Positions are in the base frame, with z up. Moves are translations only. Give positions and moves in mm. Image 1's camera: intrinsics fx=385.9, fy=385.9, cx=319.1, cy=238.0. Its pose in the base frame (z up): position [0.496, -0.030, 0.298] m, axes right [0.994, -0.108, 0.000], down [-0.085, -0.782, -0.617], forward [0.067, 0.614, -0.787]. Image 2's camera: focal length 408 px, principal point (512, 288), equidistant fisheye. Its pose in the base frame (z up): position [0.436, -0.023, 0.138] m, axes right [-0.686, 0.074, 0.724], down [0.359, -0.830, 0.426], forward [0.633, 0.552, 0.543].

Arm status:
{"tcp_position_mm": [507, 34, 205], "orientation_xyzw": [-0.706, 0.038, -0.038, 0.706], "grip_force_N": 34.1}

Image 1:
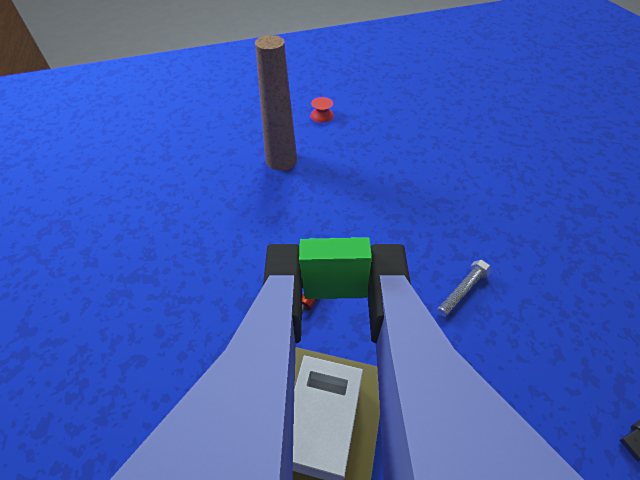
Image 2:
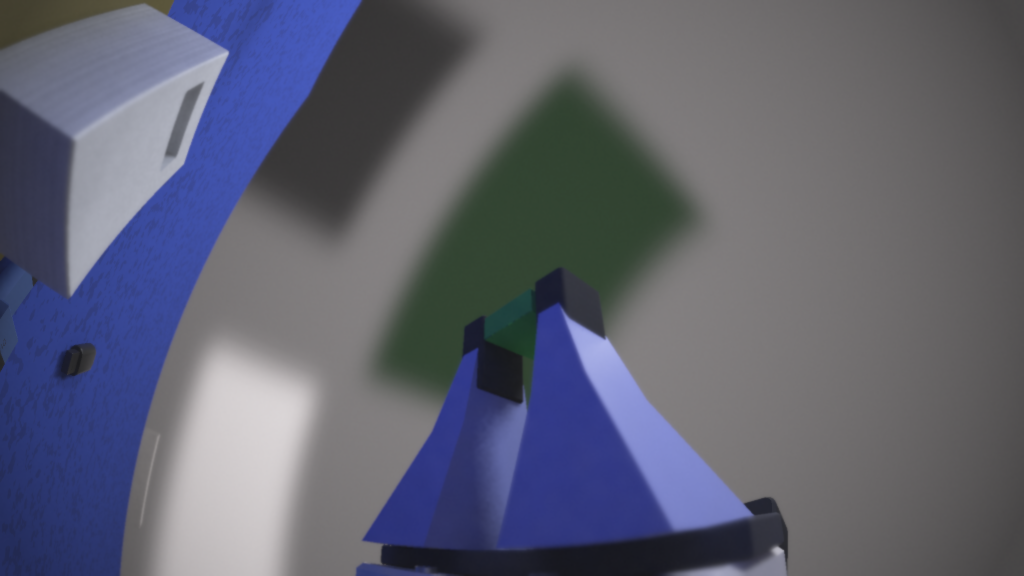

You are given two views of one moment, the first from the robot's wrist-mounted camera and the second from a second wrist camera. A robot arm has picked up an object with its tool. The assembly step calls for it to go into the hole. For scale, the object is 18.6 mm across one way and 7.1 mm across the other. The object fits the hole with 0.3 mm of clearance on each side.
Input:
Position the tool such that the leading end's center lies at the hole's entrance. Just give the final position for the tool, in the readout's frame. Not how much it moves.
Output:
[506, 34, 116]
